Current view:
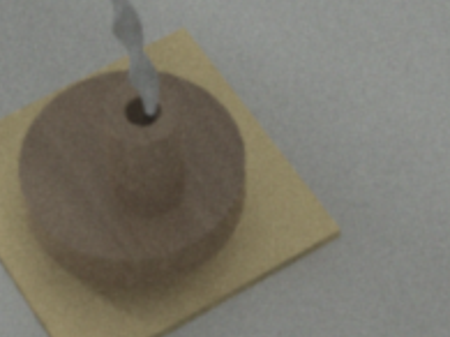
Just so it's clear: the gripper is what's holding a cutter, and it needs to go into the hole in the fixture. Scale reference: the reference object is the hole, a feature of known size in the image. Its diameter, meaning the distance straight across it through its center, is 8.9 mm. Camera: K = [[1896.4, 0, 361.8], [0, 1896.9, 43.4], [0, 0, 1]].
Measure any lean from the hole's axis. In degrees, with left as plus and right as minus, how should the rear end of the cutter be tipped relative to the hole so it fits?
-9.3°

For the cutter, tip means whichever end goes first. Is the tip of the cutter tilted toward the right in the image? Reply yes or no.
yes

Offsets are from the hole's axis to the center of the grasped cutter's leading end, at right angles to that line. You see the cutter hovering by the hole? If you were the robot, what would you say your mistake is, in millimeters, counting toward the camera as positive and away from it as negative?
+4.3 mm

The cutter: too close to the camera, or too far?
Too close

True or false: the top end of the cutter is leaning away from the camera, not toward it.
True

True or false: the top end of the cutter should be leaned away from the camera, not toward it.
False

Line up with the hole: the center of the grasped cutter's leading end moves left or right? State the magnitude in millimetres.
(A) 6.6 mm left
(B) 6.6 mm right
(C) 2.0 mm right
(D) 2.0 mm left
D

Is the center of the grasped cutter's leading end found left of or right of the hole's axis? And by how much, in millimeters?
Right, 2.0 mm

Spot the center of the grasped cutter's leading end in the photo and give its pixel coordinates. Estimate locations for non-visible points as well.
(150, 103)

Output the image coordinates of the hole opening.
(143, 110)

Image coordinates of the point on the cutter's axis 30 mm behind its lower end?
(124, 19)

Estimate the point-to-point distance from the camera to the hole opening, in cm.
46.9 cm

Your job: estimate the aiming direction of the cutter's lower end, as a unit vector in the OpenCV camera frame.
[0.12, 0.66, 0.74]

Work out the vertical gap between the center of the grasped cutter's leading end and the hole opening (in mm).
9.0 mm

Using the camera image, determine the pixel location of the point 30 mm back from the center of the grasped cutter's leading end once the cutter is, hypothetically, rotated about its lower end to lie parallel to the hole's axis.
(146, 29)

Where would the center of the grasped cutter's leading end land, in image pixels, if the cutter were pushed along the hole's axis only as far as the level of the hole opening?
(152, 124)
